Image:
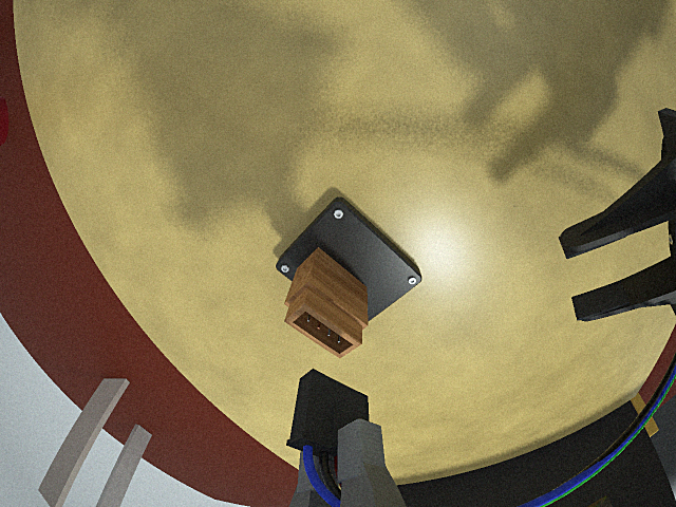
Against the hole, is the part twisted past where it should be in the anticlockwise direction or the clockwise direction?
anticlockwise
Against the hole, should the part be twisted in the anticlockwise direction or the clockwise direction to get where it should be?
clockwise
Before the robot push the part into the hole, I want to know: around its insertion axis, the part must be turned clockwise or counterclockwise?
Clockwise
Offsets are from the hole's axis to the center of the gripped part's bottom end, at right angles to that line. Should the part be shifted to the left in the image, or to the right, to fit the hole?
It should be shifted to the left.
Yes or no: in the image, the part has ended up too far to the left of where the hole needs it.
No
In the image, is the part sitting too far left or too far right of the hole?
Right
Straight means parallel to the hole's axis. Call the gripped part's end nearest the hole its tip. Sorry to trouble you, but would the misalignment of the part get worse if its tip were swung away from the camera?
Yes
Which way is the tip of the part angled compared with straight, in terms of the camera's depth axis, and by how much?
Away from the camera, 2°
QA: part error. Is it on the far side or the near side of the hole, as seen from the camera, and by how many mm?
Far side, 4.0 mm
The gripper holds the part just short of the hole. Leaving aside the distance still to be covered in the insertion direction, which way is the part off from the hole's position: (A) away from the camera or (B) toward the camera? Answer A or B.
A
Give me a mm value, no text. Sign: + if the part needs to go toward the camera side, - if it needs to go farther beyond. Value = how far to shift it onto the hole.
4.0
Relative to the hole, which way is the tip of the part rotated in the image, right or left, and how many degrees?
Left, 2 degrees
